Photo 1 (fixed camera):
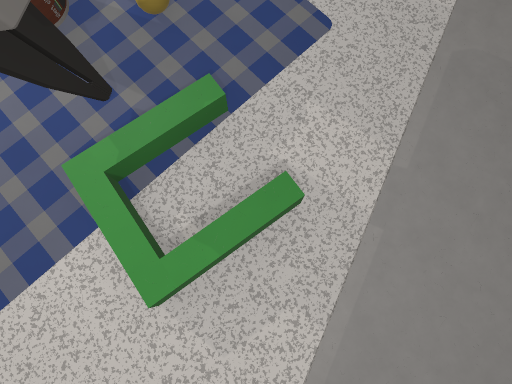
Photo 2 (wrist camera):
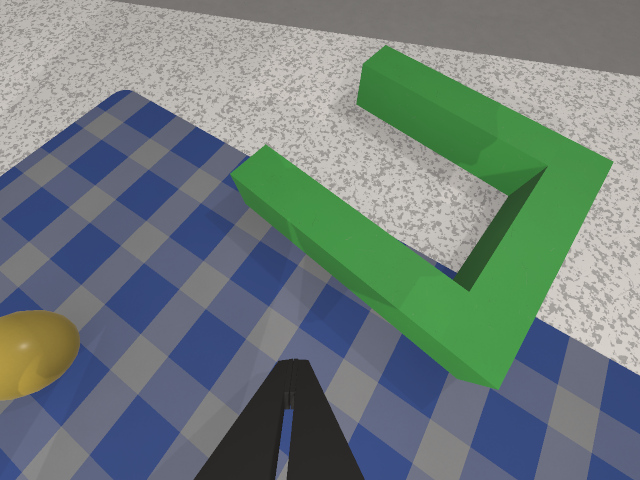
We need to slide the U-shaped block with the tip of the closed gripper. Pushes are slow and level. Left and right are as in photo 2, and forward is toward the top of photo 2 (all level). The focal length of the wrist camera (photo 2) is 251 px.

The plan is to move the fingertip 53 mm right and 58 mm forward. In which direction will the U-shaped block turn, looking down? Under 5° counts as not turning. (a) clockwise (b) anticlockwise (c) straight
c
